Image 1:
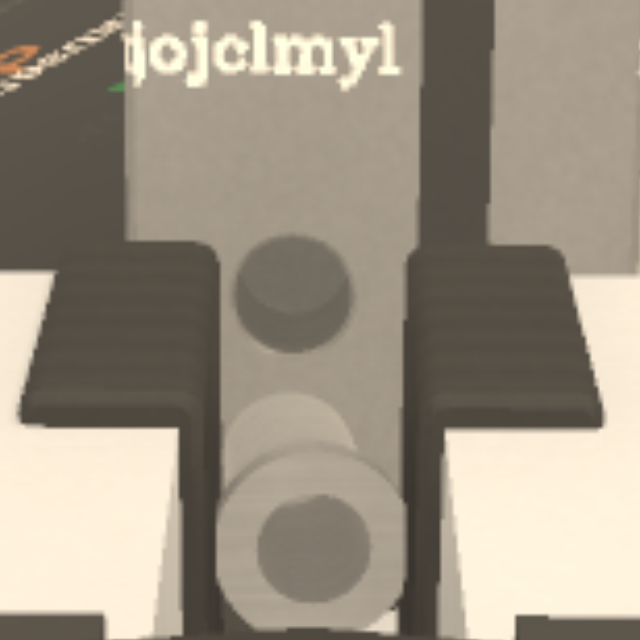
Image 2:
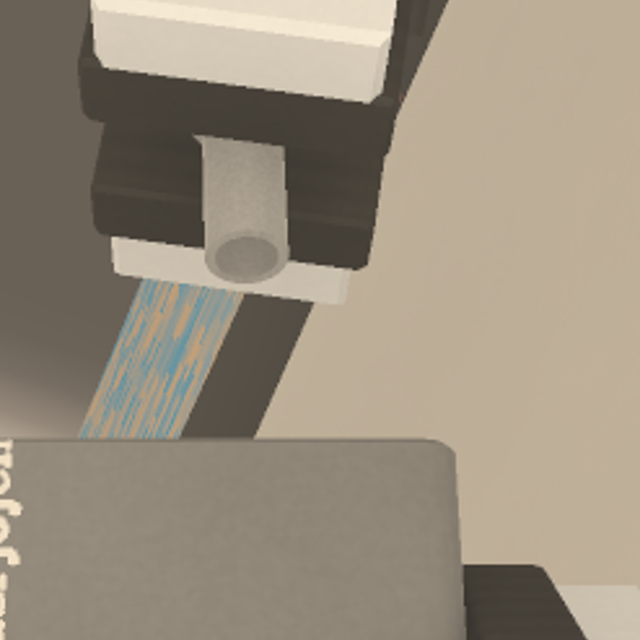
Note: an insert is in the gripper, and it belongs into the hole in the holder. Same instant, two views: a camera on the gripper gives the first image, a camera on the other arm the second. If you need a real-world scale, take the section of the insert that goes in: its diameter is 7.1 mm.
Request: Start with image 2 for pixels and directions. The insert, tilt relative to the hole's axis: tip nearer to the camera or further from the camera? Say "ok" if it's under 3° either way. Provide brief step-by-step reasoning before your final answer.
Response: Tip at (246, 257)
10 mm back along its center line: (243, 164)
If it were straight, that would be at (245, 157)
The difference has a component of 5.9 px further from the camera
At about 7.15 px/mm, that's 5.9 / 7.15 = 0.8 mm
Its rear end leans asin(0.8 / 10) = 5° that way, so its tip points nearer to the camera
Answer: Nearer
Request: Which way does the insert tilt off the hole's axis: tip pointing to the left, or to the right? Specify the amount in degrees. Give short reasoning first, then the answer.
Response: Tip at (246, 257)
10 mm back along its center line: (243, 164)
If it were straight, that would be at (245, 157)
The difference has a component of 1.7 px to the left
At about 11.45 px/mm, that's 1.7 / 11.45 = 0.1 mm
Its rear end leans asin(0.1 / 10) = 1° that way, so its tip points to the right
Answer: 1° right
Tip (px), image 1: (288, 456)
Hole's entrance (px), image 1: (292, 296)
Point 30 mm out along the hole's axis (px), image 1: (287, 421)
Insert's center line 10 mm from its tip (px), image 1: (302, 507)
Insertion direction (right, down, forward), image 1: [-0.01, -0.28, 0.96]
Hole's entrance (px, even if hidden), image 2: (198, 493)
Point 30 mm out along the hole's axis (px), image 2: (197, 175)
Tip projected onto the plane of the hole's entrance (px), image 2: (249, 493)
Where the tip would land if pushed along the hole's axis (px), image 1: (292, 362)
